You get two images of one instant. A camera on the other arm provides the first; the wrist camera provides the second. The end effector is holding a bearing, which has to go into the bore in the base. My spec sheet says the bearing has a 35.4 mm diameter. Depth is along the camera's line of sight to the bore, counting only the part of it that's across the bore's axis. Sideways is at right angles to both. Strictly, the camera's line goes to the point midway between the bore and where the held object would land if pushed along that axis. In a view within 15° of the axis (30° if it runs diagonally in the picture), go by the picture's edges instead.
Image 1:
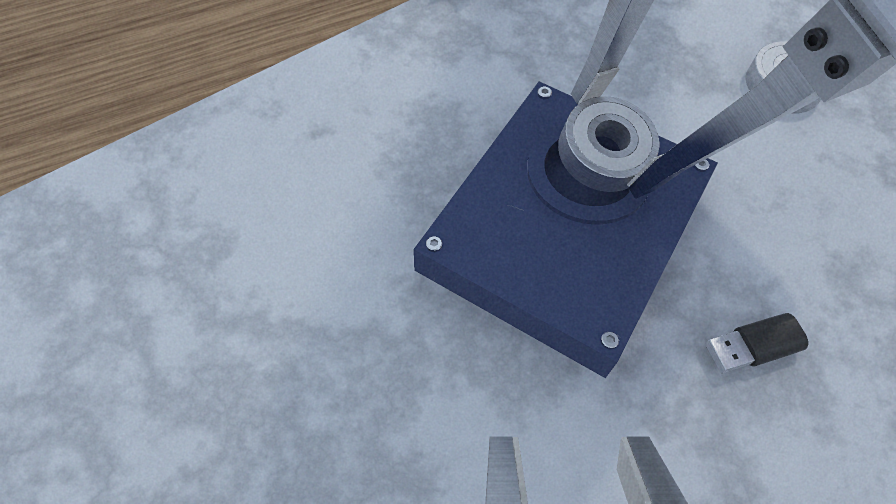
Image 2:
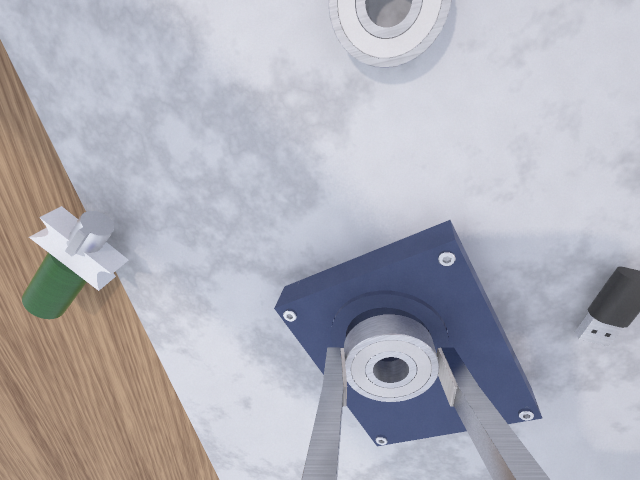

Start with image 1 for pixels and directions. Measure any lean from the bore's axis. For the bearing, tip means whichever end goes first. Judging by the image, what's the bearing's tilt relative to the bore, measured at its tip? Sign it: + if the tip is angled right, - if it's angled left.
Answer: -6°
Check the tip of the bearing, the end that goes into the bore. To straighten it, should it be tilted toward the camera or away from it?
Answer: Toward the camera
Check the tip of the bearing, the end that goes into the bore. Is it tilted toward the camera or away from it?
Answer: Away from it
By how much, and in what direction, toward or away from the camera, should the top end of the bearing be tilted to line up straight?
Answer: 4° away from the camera
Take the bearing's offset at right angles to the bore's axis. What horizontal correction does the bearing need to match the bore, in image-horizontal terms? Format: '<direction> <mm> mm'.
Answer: left 2.6 mm
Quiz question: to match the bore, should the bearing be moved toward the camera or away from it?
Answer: Toward it
